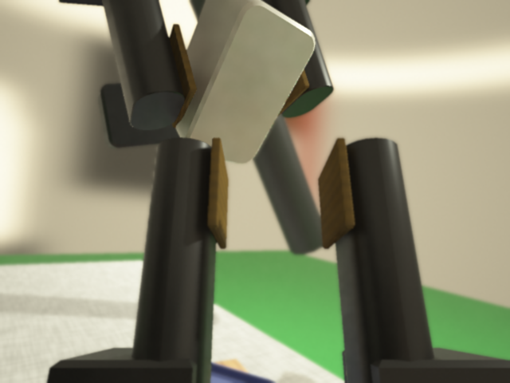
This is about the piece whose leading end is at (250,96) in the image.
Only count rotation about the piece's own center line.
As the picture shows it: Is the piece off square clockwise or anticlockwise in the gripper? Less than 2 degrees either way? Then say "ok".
clockwise
